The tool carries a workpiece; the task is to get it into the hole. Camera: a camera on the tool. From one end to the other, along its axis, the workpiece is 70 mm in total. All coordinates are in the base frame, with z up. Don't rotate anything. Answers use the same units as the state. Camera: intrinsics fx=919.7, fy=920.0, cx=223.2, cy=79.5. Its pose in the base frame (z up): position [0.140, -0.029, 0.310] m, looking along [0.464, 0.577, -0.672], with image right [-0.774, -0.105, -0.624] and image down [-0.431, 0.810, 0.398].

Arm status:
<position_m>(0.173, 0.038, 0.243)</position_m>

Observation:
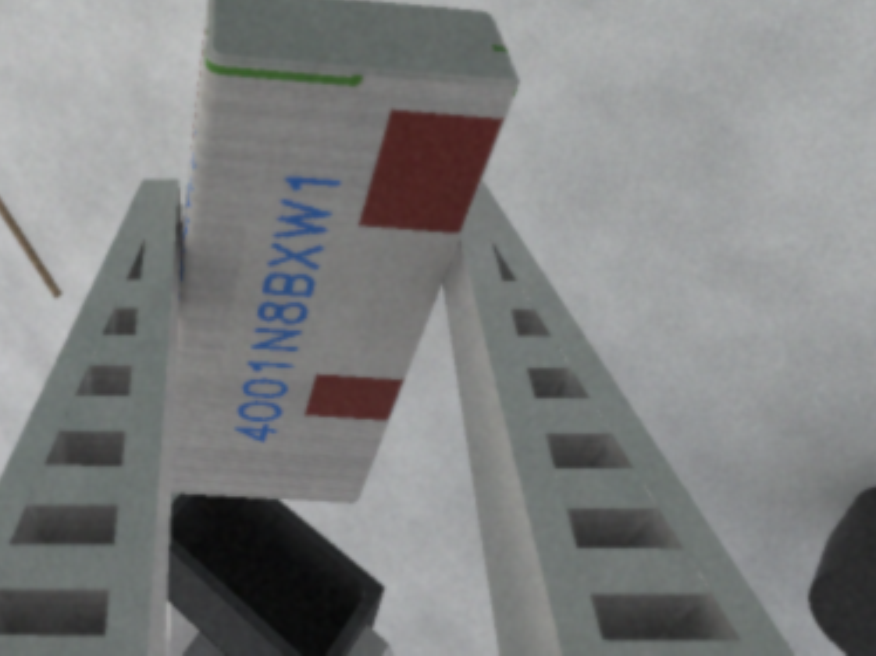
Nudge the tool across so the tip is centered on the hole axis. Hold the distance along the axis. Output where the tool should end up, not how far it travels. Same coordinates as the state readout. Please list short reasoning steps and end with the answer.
Now at (0.173, 0.038, 0.243)
Move by (-0.004, 0.001, 0.004)
x: 0.173 - 0.004 = 0.169
y: 0.038 + 0.001 = 0.039
z: 0.243 + 0.004 = 0.247
Answer: (0.169, 0.039, 0.247)
